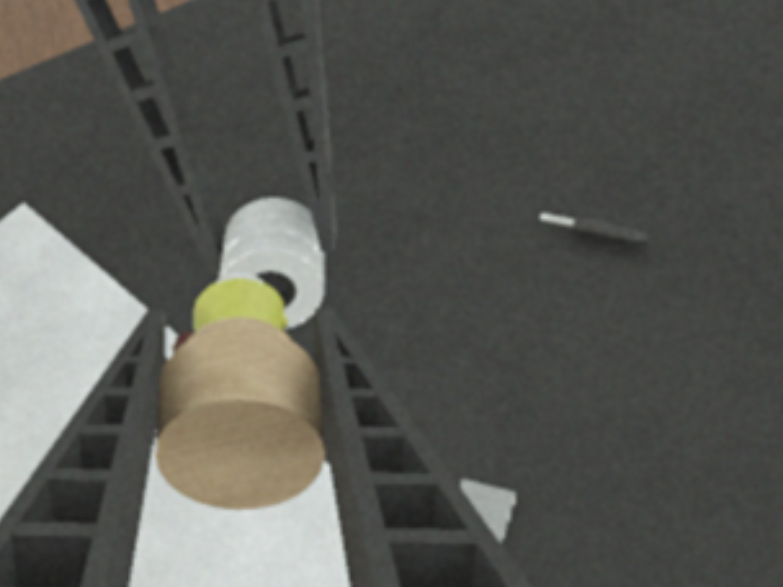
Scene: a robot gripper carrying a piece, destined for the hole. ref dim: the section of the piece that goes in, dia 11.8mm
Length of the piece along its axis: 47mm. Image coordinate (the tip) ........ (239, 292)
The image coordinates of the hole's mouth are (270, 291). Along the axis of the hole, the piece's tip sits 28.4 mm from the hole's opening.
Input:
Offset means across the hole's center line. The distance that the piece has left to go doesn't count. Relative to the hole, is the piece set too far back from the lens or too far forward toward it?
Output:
Too far forward toward the lens, 21.8 mm.
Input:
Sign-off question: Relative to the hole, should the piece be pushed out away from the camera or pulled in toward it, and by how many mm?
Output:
Out away from the camera, 21.8 mm
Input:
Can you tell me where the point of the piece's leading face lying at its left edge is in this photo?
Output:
(213, 292)
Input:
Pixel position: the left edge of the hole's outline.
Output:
(245, 289)
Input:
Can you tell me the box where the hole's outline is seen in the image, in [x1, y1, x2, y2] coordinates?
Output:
[245, 271, 295, 310]
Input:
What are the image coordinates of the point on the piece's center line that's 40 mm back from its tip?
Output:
(239, 430)
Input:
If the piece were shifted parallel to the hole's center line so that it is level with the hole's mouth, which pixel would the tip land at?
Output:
(247, 218)
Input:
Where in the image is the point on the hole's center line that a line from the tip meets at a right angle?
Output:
(265, 368)
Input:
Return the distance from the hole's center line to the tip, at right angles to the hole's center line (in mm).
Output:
22.9 mm
